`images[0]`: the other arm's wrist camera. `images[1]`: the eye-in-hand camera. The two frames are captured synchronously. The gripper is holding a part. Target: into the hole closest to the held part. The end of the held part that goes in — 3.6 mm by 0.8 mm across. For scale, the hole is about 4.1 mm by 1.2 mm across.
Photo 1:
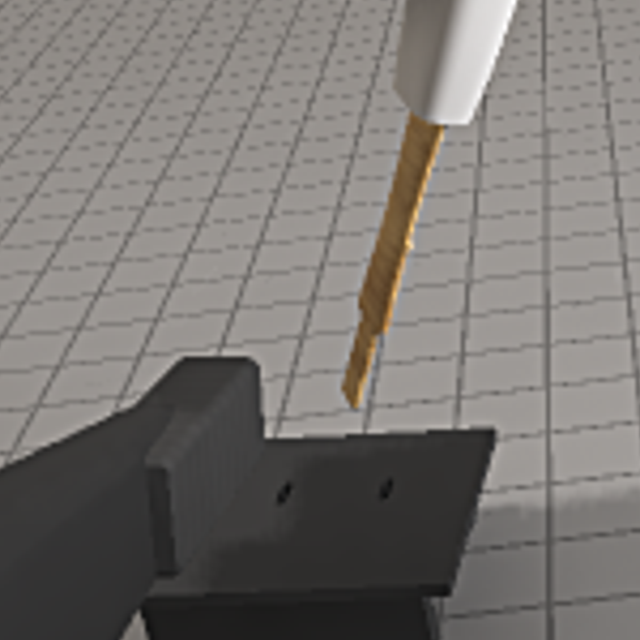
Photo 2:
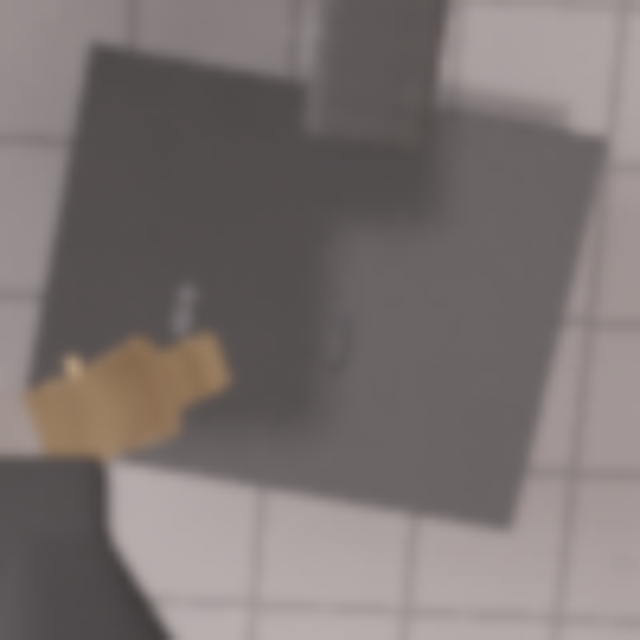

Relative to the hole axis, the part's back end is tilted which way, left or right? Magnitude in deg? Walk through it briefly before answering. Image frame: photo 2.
Tip at (216, 359)
30 mm back along its center line: (27, 446)
If it were straight, that would be at (240, 495)
The difference has a component of 212.7 px left
At about 17.38 px/mm, that's 212.7 / 17.38 = 12.2 mm
Its back end leans asin(12.2 / 30) = 24° that way, so its tip points right
So: left, 24 degrees
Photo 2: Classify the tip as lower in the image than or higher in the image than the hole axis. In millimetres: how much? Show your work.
Tip at (216, 359), hole at (185, 313)
Gap along the axis ≈ 11.4 mm
Pushed straight in, it lands at (208, 317)
Its miss has a component of 3.7 px down in the image
Scale that way ≈ 13.66 px/mm
Offset = 3.7 / 13.66 = 0.3 mm
So: lower, 0.3 mm
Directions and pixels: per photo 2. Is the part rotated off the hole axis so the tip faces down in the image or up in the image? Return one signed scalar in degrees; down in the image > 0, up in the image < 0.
4
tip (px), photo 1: (349, 398)
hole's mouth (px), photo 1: (385, 489)
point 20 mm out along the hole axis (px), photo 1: (349, 324)
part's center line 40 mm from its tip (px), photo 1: (446, 46)
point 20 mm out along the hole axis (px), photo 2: (196, 389)
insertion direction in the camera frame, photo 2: [0.00, -0.31, 0.95]
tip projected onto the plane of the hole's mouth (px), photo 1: (370, 490)
